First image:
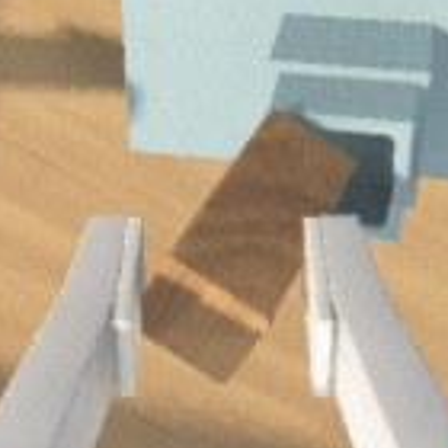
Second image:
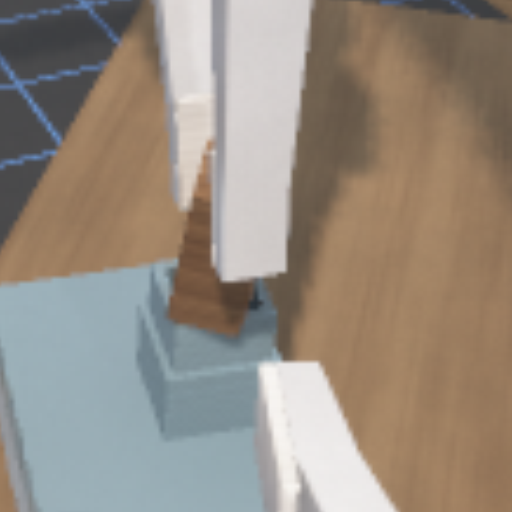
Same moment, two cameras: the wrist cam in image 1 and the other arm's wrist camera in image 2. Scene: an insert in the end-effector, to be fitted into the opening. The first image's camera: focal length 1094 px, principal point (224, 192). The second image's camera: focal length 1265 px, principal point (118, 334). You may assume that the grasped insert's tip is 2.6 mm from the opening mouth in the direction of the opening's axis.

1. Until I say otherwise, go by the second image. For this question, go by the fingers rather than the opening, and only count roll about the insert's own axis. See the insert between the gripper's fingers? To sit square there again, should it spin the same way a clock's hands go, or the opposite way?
It should spin the opposite way to a clock's hands, by 25°.
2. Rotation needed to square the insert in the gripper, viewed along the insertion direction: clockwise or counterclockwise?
Counterclockwise
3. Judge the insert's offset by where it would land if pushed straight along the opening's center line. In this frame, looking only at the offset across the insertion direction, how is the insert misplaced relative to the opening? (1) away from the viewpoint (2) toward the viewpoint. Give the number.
2
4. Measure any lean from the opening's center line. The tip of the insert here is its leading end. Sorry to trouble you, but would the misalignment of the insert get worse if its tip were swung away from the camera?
Yes
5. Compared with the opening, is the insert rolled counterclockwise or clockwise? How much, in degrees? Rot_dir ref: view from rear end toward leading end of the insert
26° clockwise
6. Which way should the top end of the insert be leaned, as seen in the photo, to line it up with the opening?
Left
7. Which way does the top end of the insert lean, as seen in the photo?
Right
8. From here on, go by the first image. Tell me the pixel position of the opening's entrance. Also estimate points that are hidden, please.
(336, 179)
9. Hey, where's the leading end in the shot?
(293, 168)
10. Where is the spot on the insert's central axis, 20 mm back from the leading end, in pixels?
(249, 238)
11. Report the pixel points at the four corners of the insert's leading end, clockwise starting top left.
(271, 106), (359, 162), (313, 226), (230, 173)
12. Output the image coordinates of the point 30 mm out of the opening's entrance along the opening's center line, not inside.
(317, 290)
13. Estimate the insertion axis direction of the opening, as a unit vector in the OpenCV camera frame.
[0.18, -0.55, 0.82]
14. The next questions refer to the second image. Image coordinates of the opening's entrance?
(212, 286)
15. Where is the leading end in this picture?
(209, 299)
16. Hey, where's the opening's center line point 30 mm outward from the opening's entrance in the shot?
(221, 178)
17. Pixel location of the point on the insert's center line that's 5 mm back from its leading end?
(212, 285)
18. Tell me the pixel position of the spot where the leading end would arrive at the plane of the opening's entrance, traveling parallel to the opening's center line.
(208, 308)
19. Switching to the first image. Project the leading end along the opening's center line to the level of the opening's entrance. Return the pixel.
(294, 159)
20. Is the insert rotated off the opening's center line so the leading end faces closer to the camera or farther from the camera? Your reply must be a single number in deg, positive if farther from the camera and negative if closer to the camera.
-4
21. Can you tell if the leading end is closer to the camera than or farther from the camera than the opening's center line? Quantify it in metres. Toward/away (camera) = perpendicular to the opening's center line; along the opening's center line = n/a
0.0021 m closer
